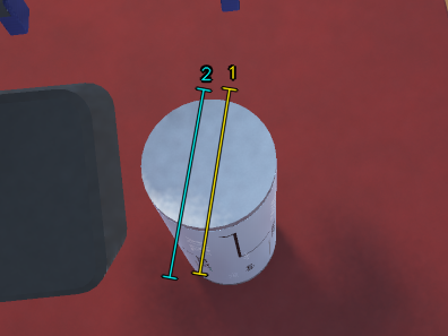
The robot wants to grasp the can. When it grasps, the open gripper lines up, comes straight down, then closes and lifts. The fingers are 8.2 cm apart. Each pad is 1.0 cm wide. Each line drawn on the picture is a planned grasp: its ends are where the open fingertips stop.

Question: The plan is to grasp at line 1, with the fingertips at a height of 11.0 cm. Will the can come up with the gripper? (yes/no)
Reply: yes
